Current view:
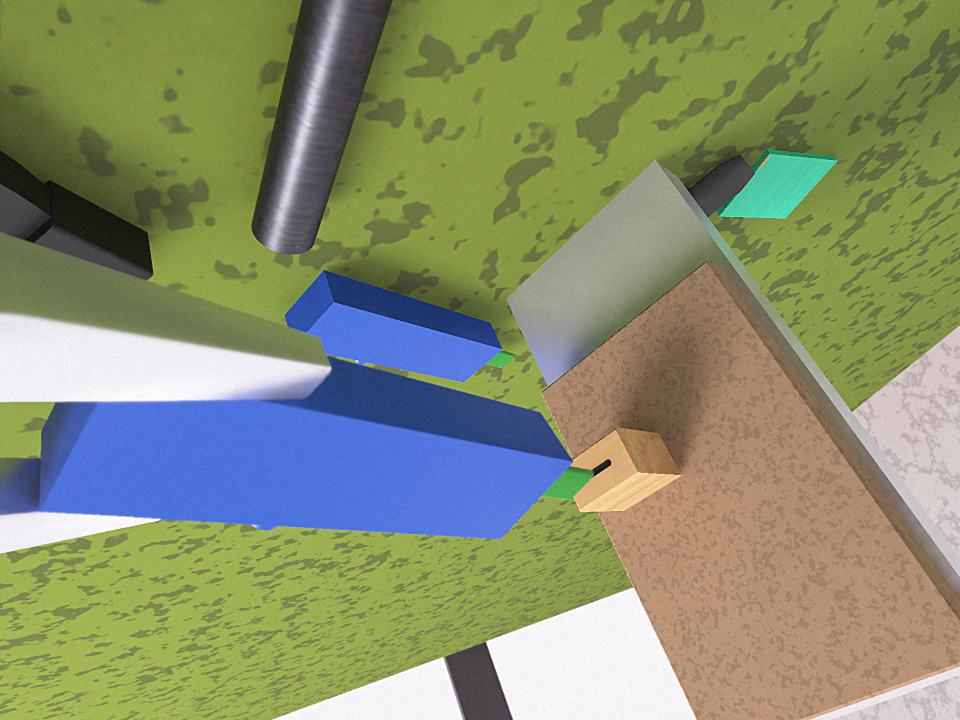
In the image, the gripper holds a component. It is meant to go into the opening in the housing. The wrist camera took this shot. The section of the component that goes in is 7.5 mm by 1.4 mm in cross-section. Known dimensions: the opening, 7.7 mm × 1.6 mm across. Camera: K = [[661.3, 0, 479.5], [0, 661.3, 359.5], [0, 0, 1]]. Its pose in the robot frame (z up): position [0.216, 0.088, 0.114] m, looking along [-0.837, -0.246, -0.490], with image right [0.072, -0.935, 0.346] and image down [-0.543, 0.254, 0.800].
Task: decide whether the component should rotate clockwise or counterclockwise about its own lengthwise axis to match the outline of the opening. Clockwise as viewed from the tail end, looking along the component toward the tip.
Clockwise
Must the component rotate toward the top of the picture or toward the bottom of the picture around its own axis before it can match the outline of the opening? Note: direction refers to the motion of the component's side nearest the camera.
Down
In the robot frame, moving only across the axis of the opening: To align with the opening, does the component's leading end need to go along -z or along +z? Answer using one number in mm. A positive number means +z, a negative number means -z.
-8.1
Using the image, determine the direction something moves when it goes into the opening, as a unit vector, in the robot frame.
[-0.64, -0.77, 0.00]
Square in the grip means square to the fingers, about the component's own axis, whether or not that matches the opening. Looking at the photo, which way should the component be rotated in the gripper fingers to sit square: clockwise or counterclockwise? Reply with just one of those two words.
clockwise
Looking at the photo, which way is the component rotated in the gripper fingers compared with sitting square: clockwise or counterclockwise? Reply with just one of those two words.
counterclockwise
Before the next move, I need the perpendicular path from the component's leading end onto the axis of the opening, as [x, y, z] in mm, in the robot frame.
[-5.8, 4.8, -8.1]
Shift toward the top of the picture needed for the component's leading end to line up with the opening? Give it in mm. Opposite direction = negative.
3.1
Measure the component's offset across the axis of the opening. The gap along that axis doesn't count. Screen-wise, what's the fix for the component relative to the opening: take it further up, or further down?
Take it further up on the screen.
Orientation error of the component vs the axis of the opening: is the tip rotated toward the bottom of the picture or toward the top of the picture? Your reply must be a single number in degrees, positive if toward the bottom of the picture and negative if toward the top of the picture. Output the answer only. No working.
4.4
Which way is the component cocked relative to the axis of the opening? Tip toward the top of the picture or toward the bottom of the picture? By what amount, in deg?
Down, 4.4 deg
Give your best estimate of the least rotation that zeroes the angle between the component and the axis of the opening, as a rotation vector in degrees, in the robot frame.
[4, -3, 0]
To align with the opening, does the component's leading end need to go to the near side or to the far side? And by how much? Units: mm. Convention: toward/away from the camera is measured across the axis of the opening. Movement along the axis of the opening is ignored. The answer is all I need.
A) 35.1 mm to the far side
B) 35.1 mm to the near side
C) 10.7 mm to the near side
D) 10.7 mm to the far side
D
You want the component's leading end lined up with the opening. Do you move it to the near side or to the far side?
Far side
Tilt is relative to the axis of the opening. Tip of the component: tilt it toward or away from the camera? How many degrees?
Away, 2.8°
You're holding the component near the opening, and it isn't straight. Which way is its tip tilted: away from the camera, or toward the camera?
toward
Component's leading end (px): (580, 485)
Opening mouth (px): (597, 470)
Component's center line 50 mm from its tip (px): (347, 448)
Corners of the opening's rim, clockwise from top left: (583, 475), (609, 457), (612, 464), (586, 481)
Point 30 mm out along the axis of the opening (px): (508, 464)
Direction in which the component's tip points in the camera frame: [0.70, 0.22, 0.68]
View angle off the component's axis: 36.7 deg
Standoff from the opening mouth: 22.4 mm
